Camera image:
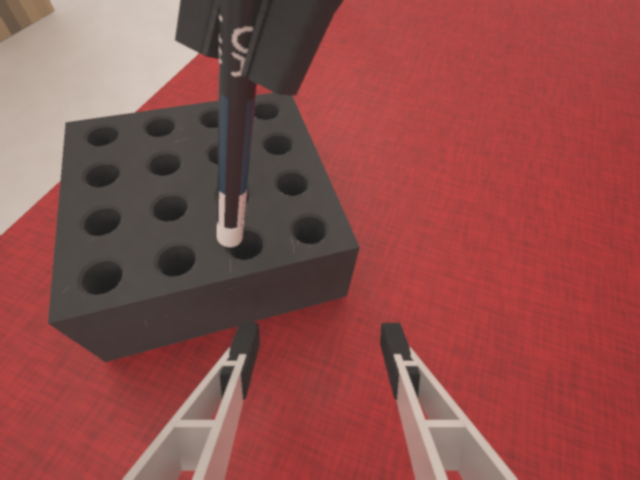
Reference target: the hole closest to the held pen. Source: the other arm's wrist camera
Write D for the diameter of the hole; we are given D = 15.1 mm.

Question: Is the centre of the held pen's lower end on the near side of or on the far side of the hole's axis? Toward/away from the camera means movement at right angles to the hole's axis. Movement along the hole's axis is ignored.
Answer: Far side
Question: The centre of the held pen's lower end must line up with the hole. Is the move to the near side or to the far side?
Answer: Near side
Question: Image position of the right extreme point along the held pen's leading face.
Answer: (239, 237)
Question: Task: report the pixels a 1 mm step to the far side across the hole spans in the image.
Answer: 1.9
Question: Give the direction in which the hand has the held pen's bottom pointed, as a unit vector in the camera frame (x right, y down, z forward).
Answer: [-0.22, 0.60, 0.77]
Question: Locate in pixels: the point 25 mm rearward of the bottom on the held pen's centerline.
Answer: (231, 197)
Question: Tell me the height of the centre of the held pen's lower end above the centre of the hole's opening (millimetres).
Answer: 2.9
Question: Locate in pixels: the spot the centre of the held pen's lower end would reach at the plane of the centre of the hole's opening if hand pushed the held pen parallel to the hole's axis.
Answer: (230, 242)
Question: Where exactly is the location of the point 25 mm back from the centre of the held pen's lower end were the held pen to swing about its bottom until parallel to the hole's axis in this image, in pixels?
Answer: (219, 199)
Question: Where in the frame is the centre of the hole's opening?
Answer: (245, 243)
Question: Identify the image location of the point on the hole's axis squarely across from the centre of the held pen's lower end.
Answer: (244, 239)
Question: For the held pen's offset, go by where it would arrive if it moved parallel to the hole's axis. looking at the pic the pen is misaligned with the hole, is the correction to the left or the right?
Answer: to the right
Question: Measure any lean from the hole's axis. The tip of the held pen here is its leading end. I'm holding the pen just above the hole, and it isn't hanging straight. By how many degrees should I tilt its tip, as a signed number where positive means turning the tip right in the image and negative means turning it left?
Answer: 10.4°
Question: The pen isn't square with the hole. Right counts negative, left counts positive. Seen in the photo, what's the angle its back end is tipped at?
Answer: -10.4°
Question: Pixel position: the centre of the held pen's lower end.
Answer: (229, 238)
